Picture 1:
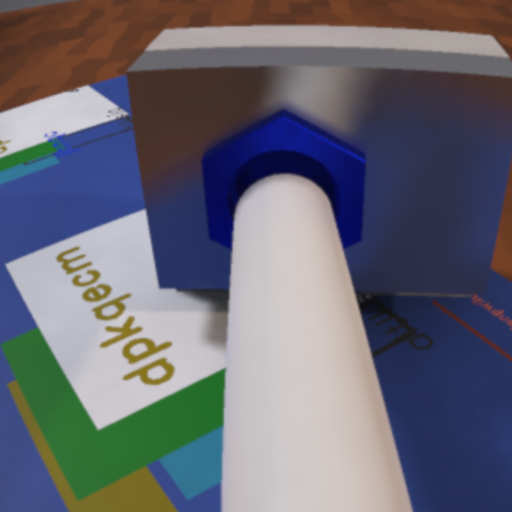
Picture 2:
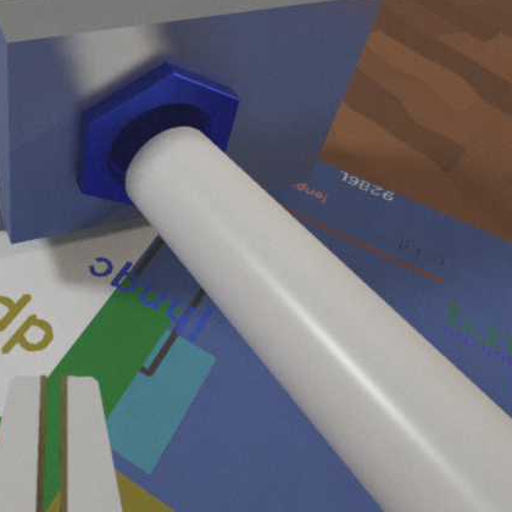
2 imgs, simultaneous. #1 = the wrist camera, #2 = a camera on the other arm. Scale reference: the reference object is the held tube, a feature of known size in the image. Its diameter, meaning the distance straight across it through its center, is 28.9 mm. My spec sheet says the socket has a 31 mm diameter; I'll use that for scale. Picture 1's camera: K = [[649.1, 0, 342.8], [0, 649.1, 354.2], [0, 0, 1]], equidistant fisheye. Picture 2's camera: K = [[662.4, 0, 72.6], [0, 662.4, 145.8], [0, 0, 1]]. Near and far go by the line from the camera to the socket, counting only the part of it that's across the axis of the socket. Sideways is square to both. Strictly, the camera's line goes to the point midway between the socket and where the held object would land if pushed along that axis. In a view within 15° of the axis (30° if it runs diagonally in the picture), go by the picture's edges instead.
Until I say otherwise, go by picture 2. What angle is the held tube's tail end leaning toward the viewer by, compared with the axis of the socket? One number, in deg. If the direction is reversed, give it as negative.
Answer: 3.4
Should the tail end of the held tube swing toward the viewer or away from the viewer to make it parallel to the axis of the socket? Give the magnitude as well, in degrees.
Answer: Away, 3.4 deg
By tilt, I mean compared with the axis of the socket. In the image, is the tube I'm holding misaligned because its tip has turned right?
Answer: No
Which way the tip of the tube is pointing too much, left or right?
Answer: It points too much to the left.
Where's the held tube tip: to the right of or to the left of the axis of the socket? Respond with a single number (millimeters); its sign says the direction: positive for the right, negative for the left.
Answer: -1
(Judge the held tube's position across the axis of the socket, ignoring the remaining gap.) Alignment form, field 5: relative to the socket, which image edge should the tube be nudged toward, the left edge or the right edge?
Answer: Right edge
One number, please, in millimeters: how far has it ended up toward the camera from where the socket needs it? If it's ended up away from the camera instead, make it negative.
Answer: -3 mm
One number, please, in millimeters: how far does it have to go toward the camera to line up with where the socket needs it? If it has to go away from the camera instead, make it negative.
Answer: +3 mm
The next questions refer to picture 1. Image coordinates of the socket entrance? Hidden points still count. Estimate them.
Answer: (283, 201)
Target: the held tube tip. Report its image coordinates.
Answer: (283, 220)
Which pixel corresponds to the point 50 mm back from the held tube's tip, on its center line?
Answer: (292, 307)
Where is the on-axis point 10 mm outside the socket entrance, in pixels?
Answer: (281, 218)
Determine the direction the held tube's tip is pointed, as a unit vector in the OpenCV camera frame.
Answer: [-0.12, -0.57, 0.81]
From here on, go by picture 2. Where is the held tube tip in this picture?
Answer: (168, 168)
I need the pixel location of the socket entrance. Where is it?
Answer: (160, 148)
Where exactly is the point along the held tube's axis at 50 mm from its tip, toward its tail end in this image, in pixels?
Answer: (275, 283)
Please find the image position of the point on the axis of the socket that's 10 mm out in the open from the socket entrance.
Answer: (173, 170)
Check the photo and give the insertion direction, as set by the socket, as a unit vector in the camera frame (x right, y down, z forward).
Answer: [-0.30, -0.65, 0.69]
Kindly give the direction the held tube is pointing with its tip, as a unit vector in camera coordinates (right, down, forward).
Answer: [-0.41, -0.53, 0.74]
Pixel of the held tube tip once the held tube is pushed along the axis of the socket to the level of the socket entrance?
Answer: (160, 154)
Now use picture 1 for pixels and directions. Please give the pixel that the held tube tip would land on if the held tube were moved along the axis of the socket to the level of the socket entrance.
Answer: (285, 209)
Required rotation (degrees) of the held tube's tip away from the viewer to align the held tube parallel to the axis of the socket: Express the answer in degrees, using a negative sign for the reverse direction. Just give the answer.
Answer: -8.4
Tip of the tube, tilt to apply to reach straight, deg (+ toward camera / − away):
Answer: 8.4°
